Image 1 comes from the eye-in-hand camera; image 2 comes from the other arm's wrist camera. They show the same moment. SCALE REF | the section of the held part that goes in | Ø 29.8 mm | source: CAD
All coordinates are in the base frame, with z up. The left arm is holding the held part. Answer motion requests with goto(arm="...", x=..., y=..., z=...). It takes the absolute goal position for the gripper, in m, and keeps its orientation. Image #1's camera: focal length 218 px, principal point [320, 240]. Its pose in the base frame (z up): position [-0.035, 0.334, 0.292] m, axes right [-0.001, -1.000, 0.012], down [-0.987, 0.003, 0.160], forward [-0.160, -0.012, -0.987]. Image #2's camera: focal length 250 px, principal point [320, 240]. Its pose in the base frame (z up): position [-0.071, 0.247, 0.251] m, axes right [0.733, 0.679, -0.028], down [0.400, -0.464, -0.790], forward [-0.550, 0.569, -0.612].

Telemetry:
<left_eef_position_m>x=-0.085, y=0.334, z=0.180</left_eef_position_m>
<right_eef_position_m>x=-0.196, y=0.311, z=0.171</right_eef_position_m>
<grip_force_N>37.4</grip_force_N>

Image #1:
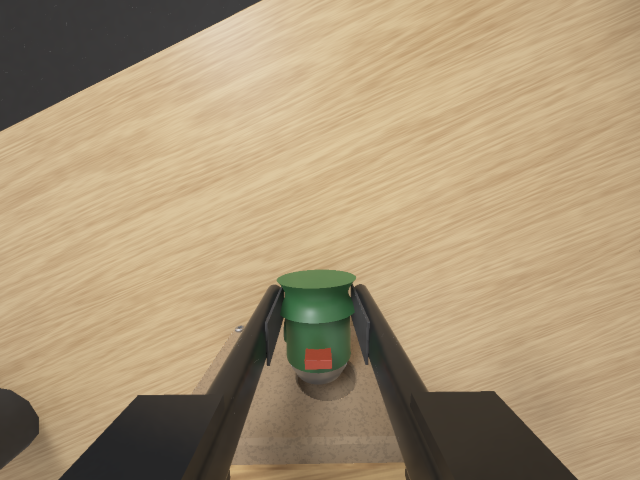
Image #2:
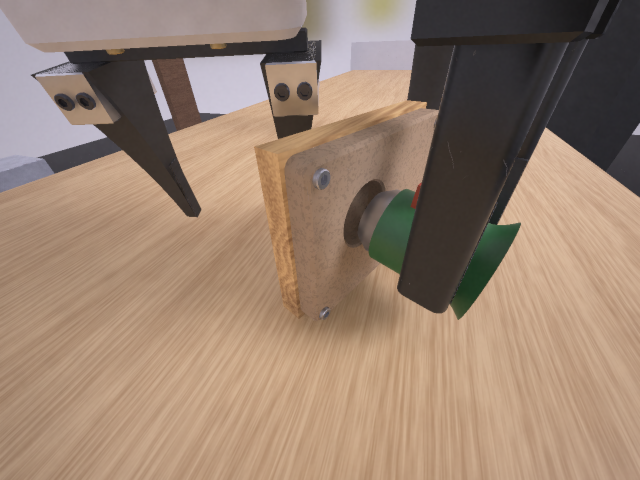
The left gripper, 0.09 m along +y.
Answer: goto(arm="left", x=-0.085, y=0.424, z=0.180)
